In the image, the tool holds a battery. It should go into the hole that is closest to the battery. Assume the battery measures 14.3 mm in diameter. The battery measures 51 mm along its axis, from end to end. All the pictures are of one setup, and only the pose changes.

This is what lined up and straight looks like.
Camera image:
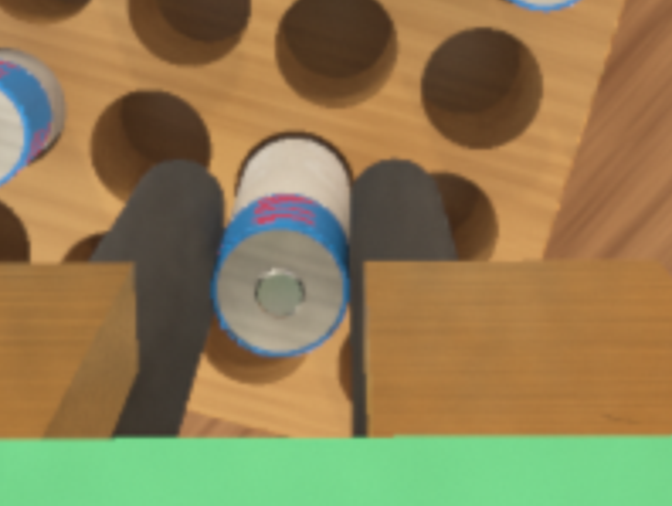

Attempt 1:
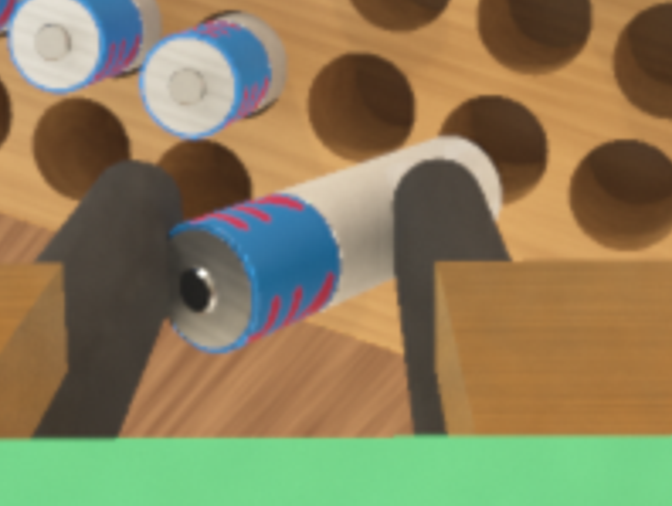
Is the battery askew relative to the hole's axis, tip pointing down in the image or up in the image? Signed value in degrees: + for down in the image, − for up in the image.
-1.6

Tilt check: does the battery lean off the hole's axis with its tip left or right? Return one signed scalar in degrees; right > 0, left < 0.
+21.5

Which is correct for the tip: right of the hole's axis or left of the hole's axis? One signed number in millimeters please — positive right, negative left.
-1

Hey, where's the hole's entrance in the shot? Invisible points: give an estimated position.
[492, 151]

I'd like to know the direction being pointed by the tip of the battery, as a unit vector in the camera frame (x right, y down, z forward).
[0.58, -0.23, 0.78]

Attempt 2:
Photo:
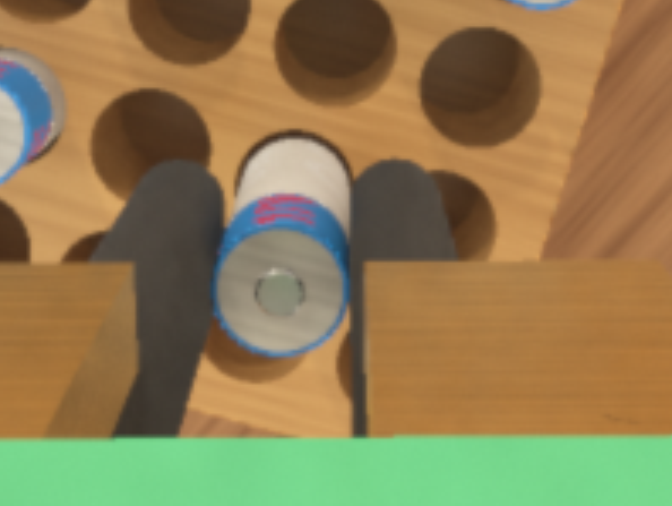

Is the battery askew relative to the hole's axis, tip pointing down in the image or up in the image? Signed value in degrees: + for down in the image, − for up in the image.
-0.2

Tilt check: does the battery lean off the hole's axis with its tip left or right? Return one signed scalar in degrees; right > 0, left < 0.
0.0

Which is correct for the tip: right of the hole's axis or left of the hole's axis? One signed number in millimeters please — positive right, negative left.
0

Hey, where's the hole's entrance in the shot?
[294, 189]

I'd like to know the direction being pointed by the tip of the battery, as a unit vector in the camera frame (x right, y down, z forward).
[0.00, -0.23, 0.97]

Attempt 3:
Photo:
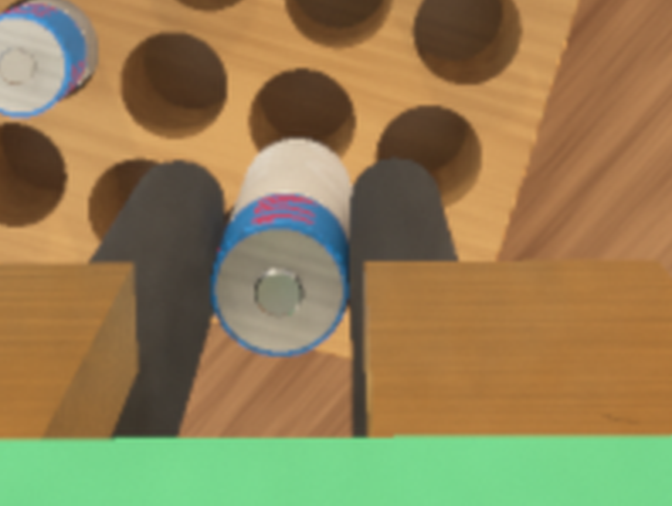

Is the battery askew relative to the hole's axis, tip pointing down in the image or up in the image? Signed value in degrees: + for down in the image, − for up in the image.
+0.1

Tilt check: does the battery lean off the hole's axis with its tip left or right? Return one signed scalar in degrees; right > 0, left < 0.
+0.4

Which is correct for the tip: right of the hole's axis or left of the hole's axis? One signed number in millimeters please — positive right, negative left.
0

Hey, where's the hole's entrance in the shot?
[302, 122]

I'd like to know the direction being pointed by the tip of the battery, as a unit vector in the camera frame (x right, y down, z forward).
[0.01, -0.22, 0.97]
